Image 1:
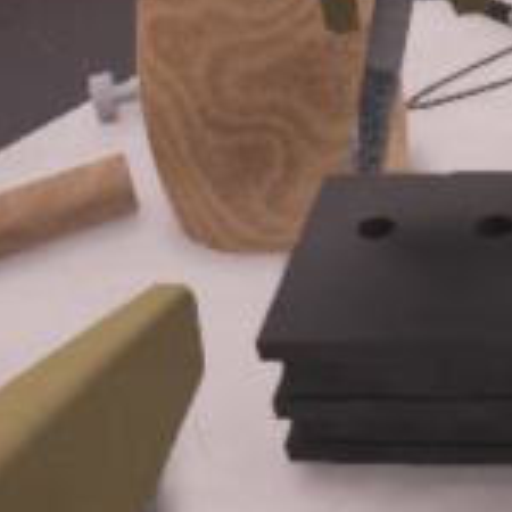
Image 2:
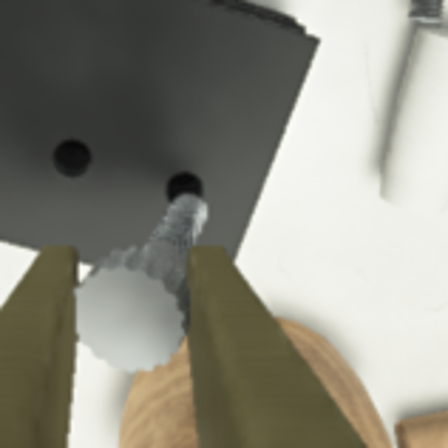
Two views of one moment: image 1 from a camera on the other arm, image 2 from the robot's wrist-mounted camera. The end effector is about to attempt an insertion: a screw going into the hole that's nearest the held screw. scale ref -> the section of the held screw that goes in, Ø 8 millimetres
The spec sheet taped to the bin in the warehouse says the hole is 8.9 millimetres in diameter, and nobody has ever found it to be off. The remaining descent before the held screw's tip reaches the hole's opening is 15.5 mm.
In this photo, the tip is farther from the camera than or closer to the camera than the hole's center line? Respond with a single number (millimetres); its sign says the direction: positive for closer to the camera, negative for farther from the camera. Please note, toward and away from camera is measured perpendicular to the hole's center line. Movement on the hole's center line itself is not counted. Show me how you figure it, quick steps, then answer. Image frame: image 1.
Image 1: tip at (366, 168), hole at (375, 227)
Image 2: tip at (189, 211), hole at (184, 190)
Let g be the gap along the axis, d the offset away from image 1's camera, and s the offset to the right in image 1
s ≈ 0.0 mm
In image 1 it looks 12.7 mm out along the axis: 0.85 g + 0.53 d = 12.7
In image 2 it looks 4.4 mm out along the axis: 0.34 g + 0.92 d - 0.2 s = 4.4
Solving: g = 15.5 mm, d = -1.0 mm
Answer: 1.0
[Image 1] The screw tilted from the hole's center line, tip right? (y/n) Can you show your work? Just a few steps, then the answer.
Tip at (366, 168)
30 mm back along its center line: (388, 34)
If it were straight, that would be at (347, 36)
The difference has a component of 41.4 px right
At about 5.1 px/mm, that's 41.4 / 5.1 = 8.1 mm
Its back end leans asin(8.1 / 30) = 16° that way, so its tip points left
Answer: no
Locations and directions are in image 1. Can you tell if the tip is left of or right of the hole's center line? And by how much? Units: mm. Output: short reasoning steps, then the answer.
Tip at (366, 168), hole at (375, 227)
Gap along the axis ≈ 15.5 mm
Pushed straight in, it lands at (376, 230)
Its miss has a component of 0.0 px right
Scale that way ≈ 4.56 px/mm
Offset = 0.0 / 4.56 = 0.0 mm
Answer: 0.0 mm
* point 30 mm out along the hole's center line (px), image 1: (357, 104)
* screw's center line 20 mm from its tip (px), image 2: (166, 250)
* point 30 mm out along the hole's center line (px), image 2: (193, 243)
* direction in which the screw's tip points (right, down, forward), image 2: [0.27, -0.47, 0.84]
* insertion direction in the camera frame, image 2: [0.00, -0.47, 0.88]
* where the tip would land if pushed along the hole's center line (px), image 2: (184, 186)
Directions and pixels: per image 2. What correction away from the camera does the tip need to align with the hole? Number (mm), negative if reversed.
1.0
